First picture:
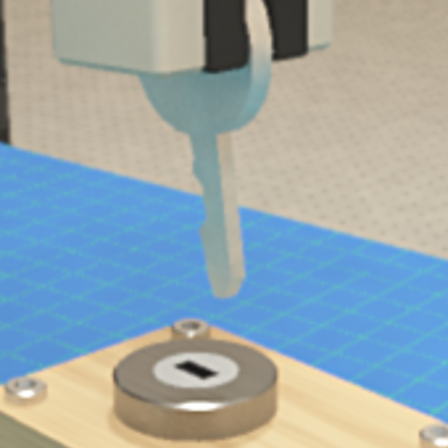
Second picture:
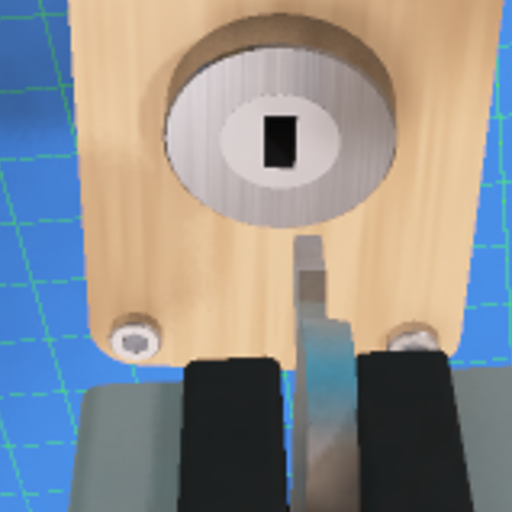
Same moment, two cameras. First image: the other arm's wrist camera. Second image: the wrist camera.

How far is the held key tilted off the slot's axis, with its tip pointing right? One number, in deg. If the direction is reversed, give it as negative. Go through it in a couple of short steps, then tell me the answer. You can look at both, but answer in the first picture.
Tip at (225,296)
20 mm back along its center line: (211,155)
If it were straight, that would be at (226,160)
The difference has a component of 14.6 px left
At about 7.32 px/mm, that's 14.6 / 7.32 = 2.0 mm
Its tail end leans asin(2.0 / 20) = 6° that way, so its tip points right
Final answer: 6

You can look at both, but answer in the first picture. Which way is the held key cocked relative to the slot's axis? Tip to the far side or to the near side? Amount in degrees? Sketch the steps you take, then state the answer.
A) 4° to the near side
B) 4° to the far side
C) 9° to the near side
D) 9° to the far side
If it were straight, the held key would be seen about 68° from end-on
It's seen about 77° from end-on
Its tail end leans 77 - 68 = 9° to the far side, so its tip points to the near side
Final answer: C
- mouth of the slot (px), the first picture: (196,370)
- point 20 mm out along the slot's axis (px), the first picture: (195,239)
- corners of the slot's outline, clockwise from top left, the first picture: (171,366), (188,360), (220,374), (203,380)
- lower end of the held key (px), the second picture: (307,243)
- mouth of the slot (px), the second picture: (280,141)
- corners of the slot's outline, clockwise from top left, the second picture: (264,114), (297,115), (295,168), (263,167)
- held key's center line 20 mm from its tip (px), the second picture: (314,367)
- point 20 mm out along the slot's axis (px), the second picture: (276,277)
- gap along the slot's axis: 11.7 mm
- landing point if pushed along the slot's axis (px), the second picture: (307,167)
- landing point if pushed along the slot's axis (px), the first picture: (225,371)
